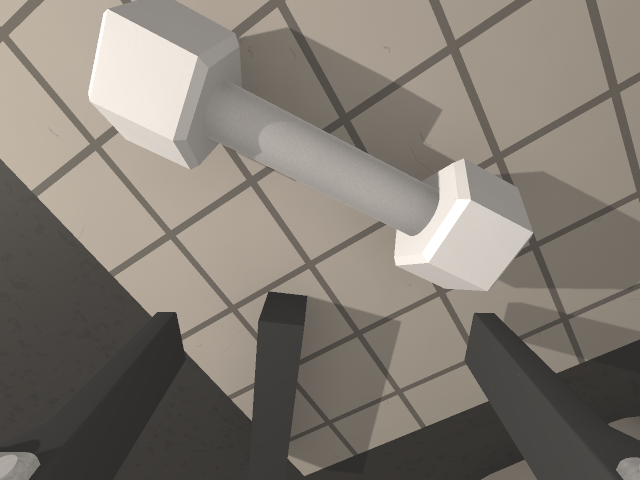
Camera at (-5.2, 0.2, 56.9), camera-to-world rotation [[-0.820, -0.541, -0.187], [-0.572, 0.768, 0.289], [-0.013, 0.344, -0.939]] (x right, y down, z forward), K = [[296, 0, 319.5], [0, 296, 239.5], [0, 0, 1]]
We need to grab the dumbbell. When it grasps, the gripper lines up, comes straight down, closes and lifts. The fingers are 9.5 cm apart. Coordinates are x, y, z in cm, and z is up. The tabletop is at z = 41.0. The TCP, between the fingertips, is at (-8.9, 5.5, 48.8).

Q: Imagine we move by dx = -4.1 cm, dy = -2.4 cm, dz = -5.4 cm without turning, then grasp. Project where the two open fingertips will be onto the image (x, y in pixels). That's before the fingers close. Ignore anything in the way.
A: (323, 273) and (512, 273)

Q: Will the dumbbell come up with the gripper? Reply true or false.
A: false

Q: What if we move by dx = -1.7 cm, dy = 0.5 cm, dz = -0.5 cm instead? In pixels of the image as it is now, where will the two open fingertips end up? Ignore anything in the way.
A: (223, 360) and (486, 361)

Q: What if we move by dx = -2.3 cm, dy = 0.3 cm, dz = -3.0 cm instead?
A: (255, 321) and (470, 322)
